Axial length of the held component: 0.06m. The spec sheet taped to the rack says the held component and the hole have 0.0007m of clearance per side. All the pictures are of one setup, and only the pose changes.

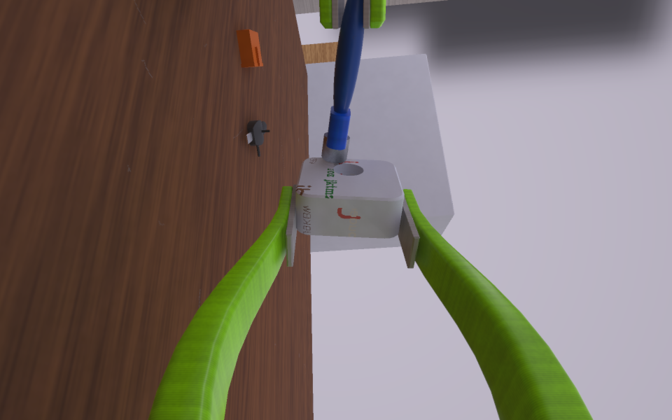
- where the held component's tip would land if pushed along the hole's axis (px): (333, 160)
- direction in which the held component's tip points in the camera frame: [-0.14, 0.87, 0.48]

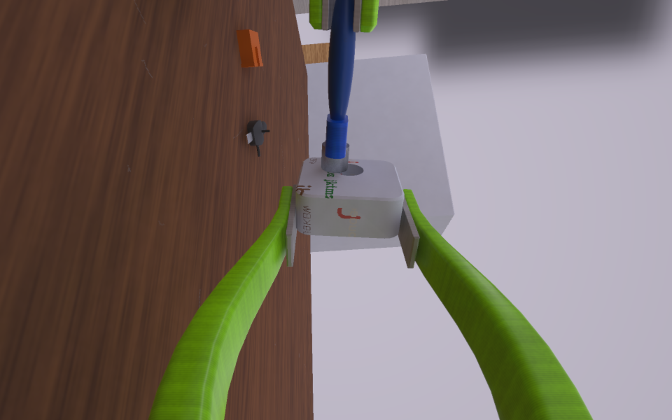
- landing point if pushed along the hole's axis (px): (334, 169)
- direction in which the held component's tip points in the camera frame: [-0.06, 0.89, 0.46]

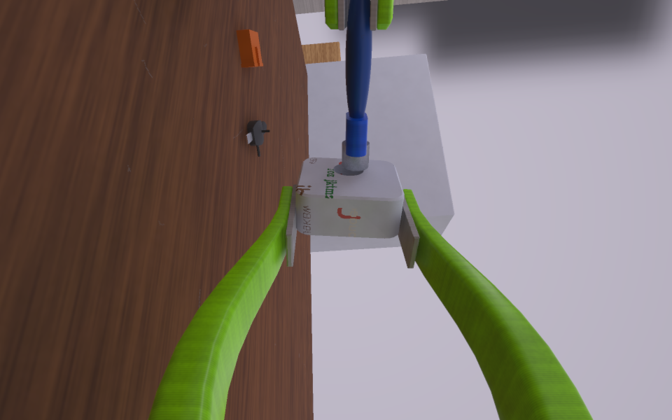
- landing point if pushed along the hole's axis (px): (354, 170)
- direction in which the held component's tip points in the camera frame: [0.00, 0.89, 0.46]

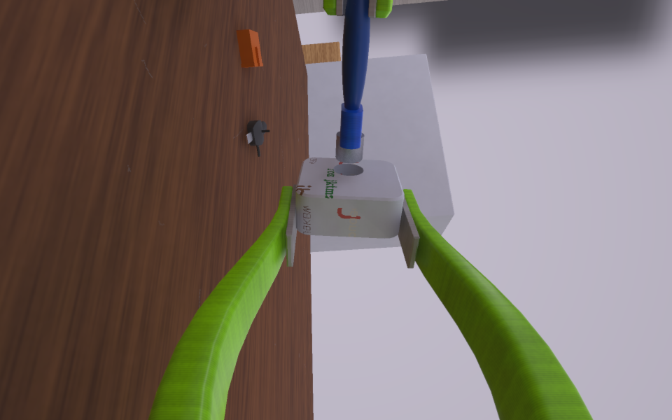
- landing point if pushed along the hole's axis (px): (348, 169)
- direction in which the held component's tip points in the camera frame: [-0.04, 0.87, 0.49]

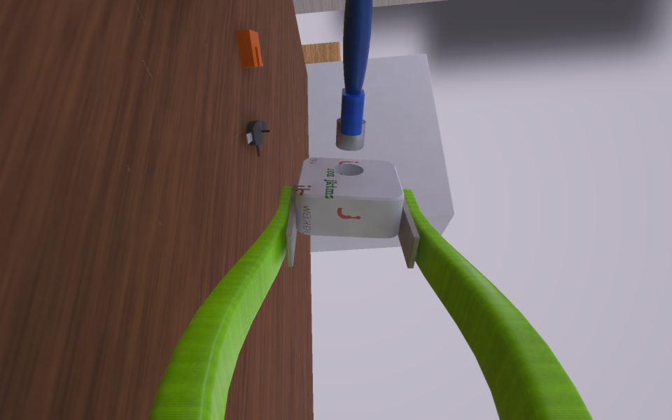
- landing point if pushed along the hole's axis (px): (348, 172)
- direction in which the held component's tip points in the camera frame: [-0.04, 0.87, 0.49]

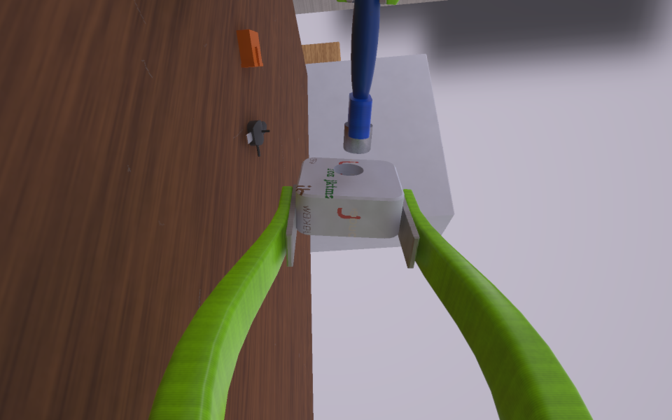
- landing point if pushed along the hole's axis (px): (355, 169)
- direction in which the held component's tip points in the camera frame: [-0.04, 0.87, 0.49]

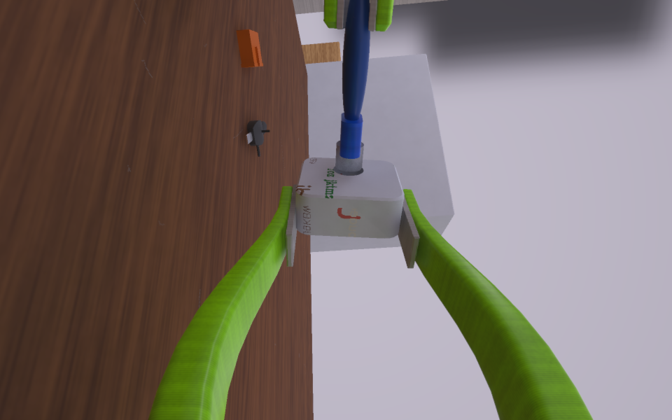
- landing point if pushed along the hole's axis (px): (348, 169)
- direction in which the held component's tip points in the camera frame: [-0.04, 0.87, 0.49]

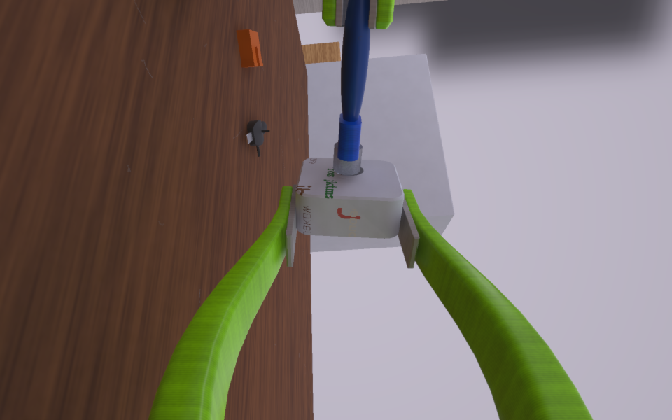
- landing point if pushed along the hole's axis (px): (346, 173)
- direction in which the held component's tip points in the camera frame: [-0.06, 0.87, 0.49]
